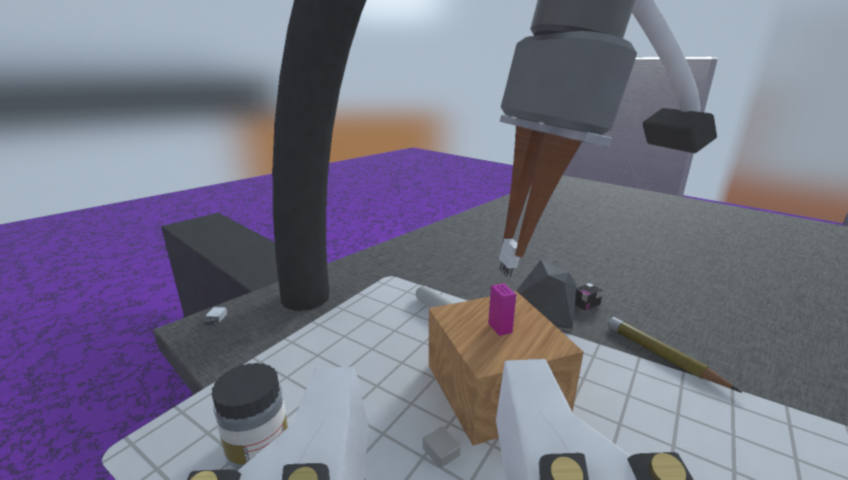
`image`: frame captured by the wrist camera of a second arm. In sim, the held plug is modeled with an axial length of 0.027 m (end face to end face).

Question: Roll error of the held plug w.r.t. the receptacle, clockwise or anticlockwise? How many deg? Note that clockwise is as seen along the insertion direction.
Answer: Can't tell exactly from this view: probably between 8° clockwise and 23° anticlockwise. I'd look again from closer, or from another side.

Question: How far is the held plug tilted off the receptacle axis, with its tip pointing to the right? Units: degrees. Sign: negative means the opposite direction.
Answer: -9

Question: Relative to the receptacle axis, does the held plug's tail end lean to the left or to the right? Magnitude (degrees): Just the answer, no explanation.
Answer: 9° right

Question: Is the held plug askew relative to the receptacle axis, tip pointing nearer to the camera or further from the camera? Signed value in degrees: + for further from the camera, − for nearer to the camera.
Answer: 1

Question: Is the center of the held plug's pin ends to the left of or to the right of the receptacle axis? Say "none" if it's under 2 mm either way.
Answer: none

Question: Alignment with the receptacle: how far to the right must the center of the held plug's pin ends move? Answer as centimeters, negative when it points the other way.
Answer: 0.00

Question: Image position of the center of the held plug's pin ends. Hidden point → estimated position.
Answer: [505, 273]

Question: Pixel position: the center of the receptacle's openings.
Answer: [503, 289]

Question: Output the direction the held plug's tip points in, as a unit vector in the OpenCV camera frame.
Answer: [-0.16, 0.89, 0.43]

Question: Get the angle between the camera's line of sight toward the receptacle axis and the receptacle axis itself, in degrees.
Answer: 61

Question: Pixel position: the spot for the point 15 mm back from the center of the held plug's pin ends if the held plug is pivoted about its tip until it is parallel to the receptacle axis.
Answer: [506, 256]
